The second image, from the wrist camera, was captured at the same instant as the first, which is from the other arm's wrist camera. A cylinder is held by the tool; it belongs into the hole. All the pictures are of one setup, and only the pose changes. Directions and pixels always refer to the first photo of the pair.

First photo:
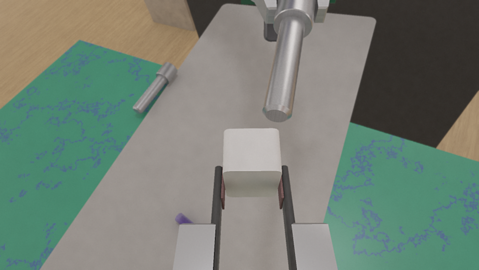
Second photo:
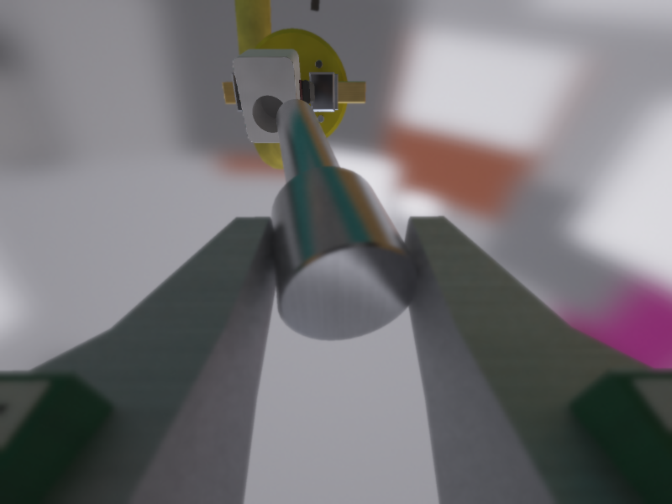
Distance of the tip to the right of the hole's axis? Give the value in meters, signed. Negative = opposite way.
+0.0132
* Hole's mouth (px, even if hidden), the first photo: (250, 141)
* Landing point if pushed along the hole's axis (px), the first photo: (278, 144)
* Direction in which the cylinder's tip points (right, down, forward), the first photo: [-0.21, 0.86, -0.47]
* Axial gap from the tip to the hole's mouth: 0.0165 m

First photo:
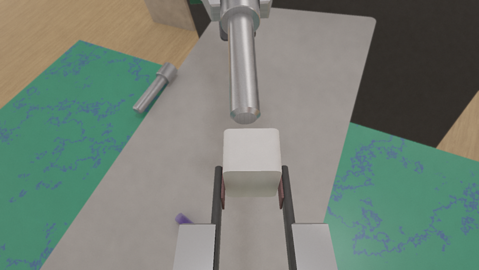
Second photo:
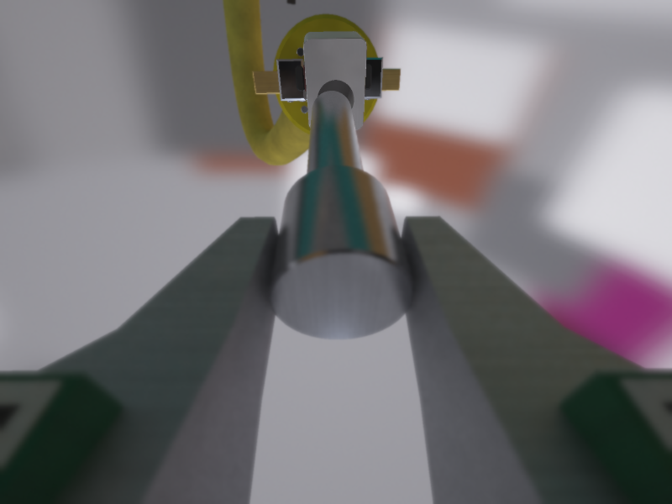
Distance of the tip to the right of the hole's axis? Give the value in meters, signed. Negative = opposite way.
-0.0024
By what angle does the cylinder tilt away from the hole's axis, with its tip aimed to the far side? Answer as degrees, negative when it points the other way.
+1
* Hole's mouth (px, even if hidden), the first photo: (250, 141)
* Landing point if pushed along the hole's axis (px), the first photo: (245, 141)
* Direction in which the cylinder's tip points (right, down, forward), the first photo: [0.03, 0.88, -0.47]
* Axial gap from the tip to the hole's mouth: 0.0130 m

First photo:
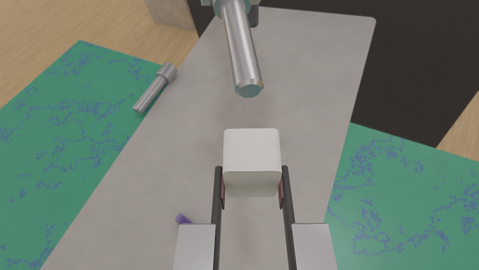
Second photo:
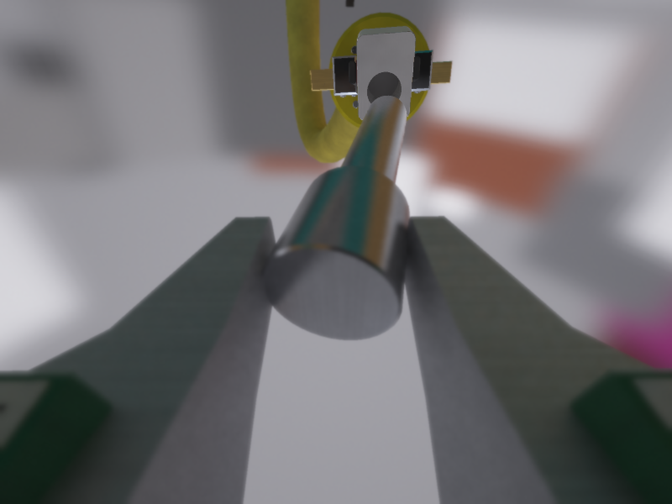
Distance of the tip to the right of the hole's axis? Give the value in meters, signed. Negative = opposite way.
+0.0002
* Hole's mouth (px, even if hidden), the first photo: (250, 141)
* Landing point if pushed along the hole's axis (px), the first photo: (251, 140)
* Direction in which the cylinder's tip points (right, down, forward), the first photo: [0.15, 0.86, -0.49]
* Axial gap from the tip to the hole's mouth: 0.0287 m

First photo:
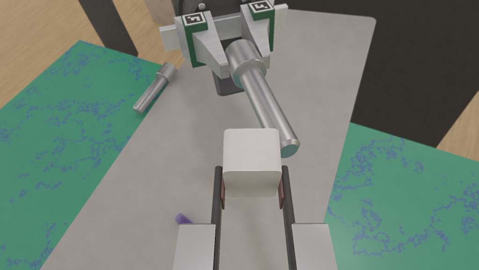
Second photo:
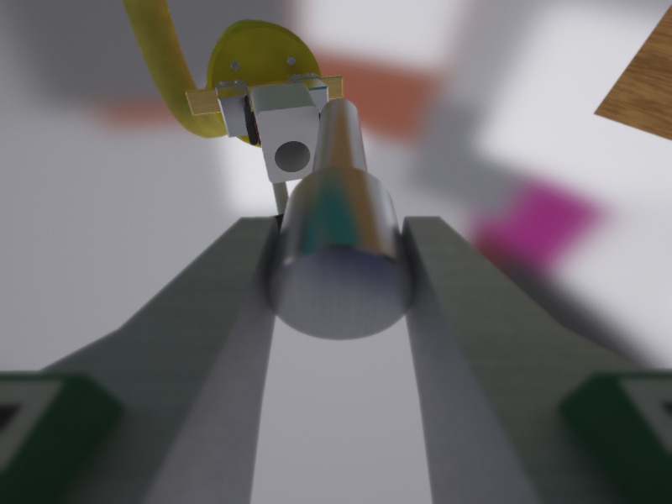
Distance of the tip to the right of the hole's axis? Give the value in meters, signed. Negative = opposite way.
+0.0184
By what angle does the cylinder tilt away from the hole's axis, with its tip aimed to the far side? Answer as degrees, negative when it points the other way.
-10
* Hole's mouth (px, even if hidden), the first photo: (250, 141)
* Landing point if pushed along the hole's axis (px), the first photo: (288, 156)
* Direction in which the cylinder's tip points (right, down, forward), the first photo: [0.28, 0.73, -0.63]
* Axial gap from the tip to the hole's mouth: 0.0031 m

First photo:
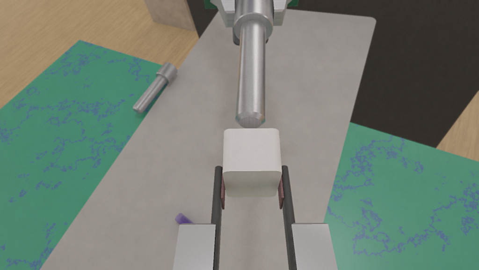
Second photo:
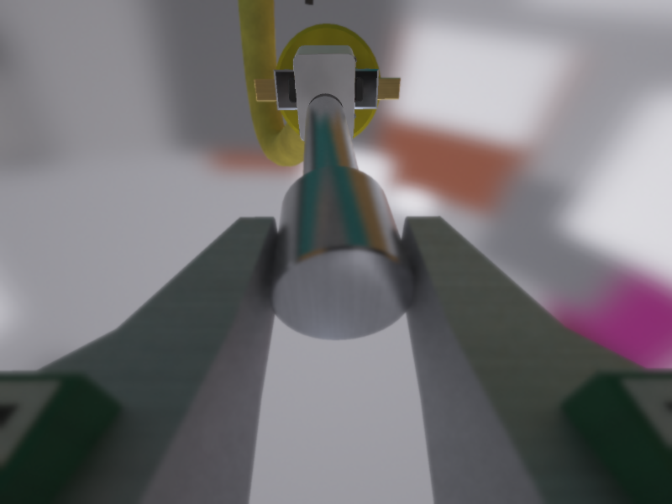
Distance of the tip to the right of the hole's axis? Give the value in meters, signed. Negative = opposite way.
-0.0001
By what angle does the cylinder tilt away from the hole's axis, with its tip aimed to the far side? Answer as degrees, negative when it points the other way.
0
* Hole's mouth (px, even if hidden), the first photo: (250, 141)
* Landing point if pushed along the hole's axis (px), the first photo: (250, 144)
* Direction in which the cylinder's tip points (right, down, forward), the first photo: [-0.05, 0.87, -0.49]
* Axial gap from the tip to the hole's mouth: 0.0120 m
